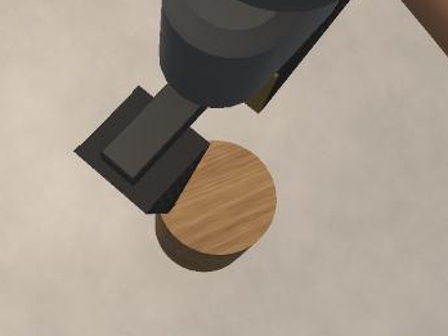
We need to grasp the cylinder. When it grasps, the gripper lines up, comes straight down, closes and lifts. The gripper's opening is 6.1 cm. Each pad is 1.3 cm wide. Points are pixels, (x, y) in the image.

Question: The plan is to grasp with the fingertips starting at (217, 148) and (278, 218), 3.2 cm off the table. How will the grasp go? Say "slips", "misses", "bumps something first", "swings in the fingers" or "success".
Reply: slips
